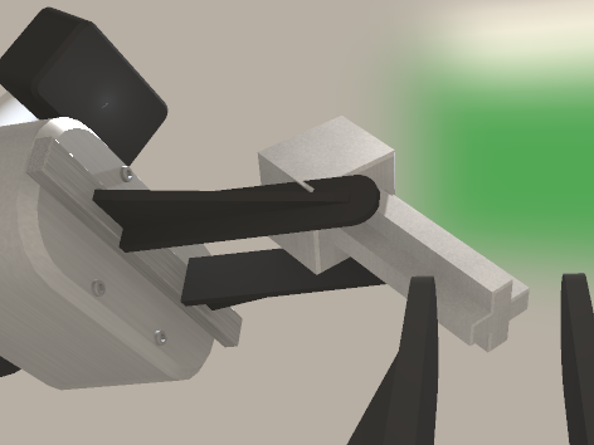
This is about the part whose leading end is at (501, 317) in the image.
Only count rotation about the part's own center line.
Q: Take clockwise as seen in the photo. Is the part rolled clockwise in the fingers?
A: Yes
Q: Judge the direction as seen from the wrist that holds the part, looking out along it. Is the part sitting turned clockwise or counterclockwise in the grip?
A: Counterclockwise
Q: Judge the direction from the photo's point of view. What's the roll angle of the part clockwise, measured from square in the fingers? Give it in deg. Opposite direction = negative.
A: 26
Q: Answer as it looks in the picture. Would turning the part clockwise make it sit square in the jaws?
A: No
